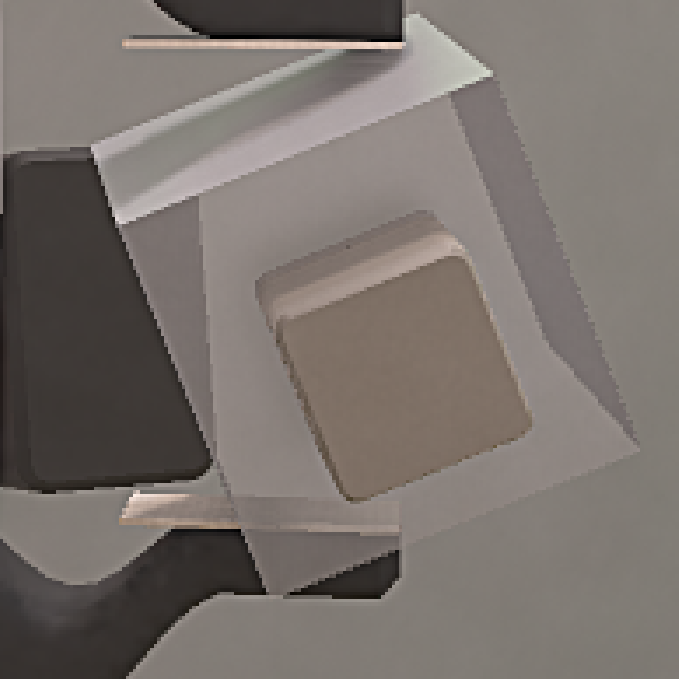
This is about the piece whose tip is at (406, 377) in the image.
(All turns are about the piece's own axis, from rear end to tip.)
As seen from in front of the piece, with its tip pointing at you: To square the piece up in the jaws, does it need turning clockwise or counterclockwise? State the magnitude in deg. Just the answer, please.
23° clockwise

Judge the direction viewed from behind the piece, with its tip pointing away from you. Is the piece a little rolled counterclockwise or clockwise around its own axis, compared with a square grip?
clockwise

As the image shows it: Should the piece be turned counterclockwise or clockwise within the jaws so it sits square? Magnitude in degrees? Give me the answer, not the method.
23° clockwise

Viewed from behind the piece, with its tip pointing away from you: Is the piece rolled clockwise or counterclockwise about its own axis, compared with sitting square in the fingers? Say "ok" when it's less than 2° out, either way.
clockwise
